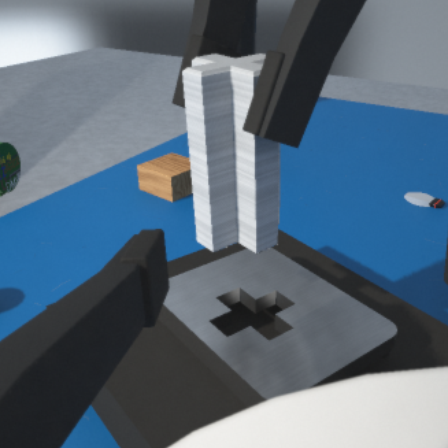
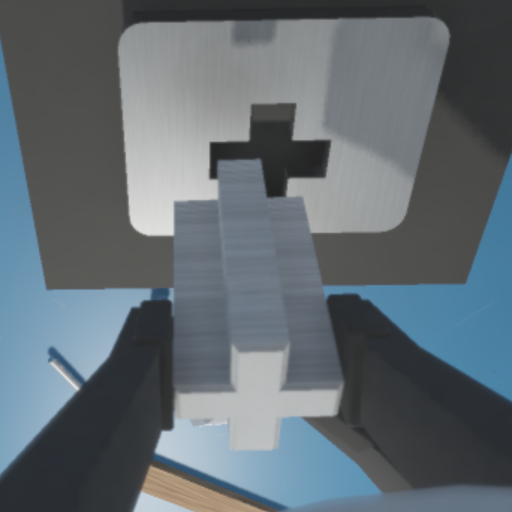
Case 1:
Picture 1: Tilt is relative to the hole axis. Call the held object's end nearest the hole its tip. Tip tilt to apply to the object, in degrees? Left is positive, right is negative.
+2°
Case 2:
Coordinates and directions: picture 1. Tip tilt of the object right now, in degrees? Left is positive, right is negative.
-2°
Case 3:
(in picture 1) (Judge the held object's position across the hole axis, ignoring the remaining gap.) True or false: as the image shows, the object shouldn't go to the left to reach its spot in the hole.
True
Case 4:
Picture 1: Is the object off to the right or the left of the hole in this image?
The left
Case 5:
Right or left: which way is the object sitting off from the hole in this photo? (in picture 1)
left
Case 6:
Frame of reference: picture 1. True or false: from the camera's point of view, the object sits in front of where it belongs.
False
